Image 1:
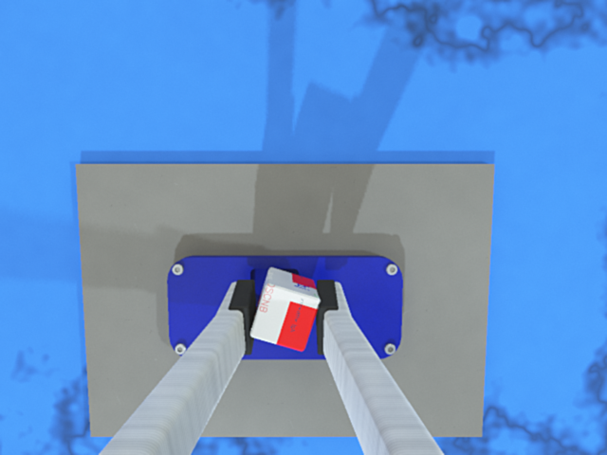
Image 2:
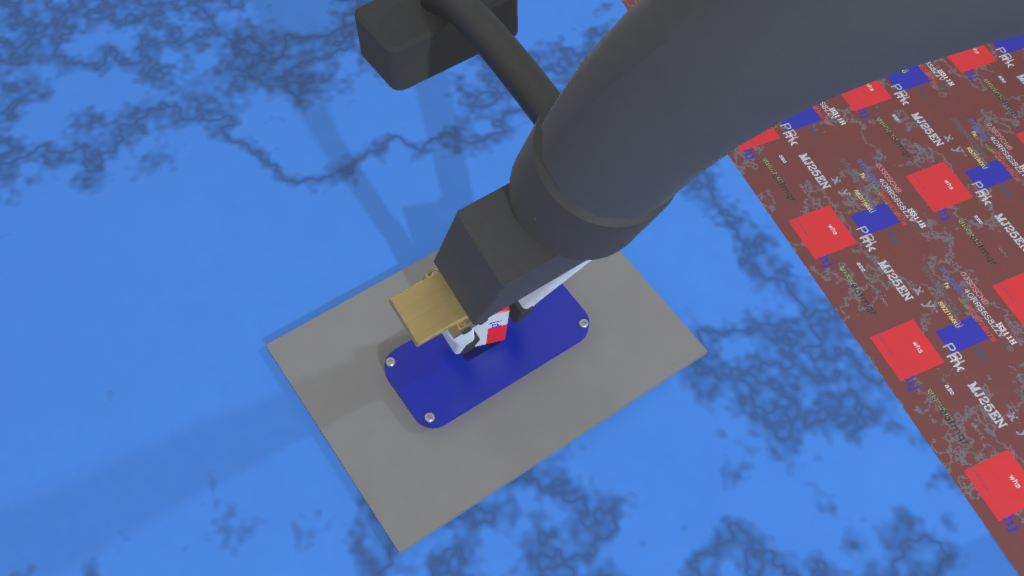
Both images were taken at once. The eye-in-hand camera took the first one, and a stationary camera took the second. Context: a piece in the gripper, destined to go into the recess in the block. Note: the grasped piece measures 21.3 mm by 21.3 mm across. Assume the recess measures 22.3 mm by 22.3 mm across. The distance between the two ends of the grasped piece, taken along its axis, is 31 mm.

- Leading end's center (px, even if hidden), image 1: (285, 295)
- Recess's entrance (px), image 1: (274, 292)
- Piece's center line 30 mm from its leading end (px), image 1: (285, 317)
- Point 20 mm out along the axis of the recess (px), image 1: (270, 305)
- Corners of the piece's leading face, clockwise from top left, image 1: (270, 268), (312, 281), (299, 321), (257, 309)
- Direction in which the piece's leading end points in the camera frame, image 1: [-0.05, -0.09, 0.99]
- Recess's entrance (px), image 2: (472, 336)
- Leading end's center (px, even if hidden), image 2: (480, 327)
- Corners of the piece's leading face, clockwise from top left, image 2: (457, 316), (493, 308), (504, 339), (467, 347)
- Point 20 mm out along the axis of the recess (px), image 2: (472, 318)
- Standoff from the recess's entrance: 4.7 mm
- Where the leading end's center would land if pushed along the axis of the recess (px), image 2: (480, 331)
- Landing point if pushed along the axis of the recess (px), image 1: (285, 292)
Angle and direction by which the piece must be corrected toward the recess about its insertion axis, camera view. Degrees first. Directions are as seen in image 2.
18° counterclockwise
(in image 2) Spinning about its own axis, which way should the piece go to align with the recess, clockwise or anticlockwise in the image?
It should go anticlockwise.
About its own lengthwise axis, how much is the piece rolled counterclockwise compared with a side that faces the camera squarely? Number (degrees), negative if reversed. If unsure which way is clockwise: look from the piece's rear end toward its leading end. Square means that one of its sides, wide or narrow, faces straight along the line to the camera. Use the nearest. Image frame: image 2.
22
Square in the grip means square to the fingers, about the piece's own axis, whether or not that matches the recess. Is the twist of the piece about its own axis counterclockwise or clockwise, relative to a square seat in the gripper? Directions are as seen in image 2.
Clockwise
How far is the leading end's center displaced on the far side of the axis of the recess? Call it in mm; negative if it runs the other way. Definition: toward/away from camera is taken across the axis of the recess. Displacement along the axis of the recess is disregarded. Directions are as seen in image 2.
2.9
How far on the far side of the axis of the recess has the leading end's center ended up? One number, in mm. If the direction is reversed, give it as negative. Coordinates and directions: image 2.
2.9
